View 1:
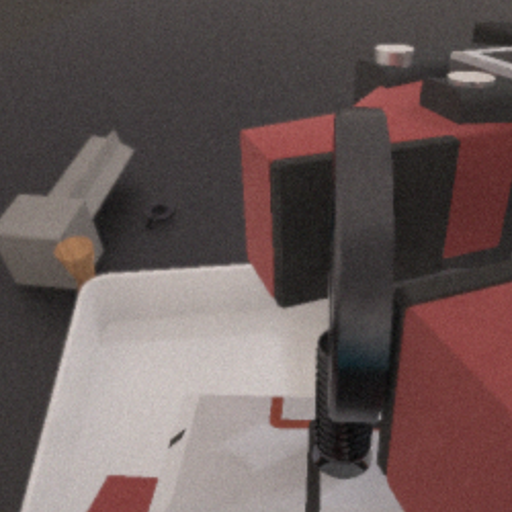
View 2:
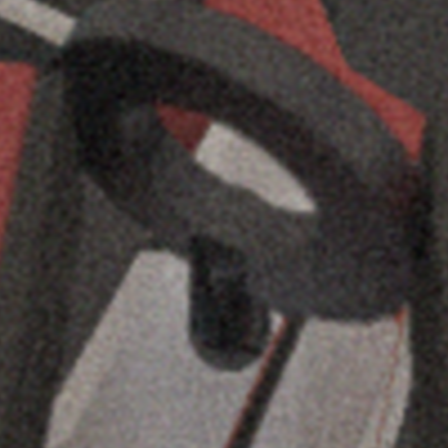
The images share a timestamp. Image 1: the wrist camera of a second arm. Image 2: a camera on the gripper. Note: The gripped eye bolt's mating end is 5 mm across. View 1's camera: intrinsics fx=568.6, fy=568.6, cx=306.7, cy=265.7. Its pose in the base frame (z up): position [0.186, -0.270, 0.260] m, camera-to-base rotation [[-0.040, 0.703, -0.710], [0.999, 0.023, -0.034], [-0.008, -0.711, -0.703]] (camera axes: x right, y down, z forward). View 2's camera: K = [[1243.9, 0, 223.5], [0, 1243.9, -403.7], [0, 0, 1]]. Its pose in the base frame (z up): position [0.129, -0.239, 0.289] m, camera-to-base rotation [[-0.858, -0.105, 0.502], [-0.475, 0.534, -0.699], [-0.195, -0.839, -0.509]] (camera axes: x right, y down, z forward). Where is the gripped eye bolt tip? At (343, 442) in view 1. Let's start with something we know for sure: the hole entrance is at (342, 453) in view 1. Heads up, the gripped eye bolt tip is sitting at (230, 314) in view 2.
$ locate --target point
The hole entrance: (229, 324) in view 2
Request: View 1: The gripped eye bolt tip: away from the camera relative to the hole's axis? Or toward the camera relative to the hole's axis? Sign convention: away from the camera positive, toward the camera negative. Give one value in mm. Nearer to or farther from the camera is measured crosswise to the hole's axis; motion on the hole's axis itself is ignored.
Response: 0
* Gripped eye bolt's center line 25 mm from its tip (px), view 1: (357, 171)
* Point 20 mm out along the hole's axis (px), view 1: (353, 257)
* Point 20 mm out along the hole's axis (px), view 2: (232, 154)
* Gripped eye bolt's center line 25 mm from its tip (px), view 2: (233, 85)
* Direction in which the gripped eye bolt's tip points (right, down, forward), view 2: [0.00, 0.79, 0.61]
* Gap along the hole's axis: 1 mm
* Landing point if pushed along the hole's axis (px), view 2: (229, 324)
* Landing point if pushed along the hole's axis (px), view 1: (342, 453)
